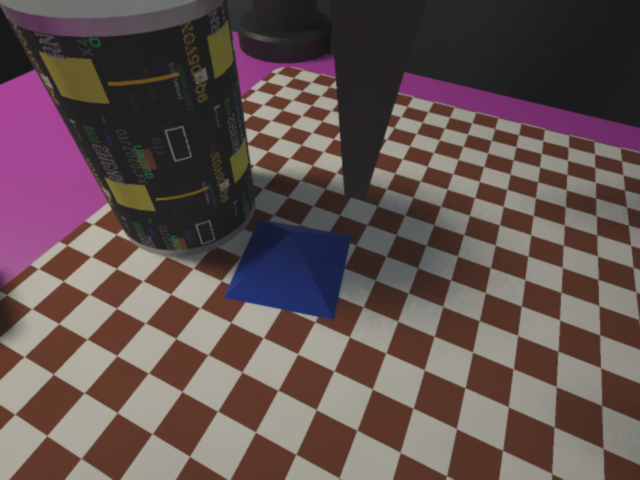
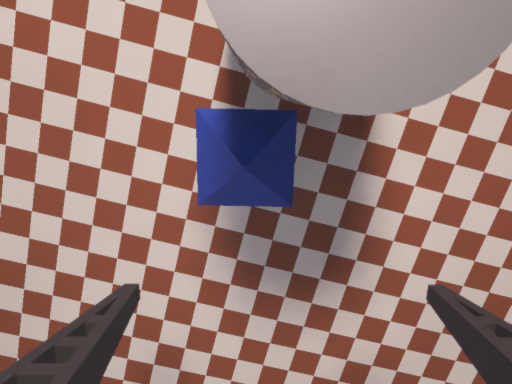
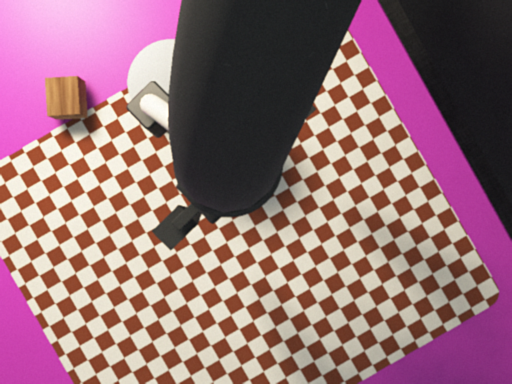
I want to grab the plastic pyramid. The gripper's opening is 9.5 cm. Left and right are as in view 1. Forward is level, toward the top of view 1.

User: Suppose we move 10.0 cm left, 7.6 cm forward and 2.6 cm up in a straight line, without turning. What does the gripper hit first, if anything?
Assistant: The can
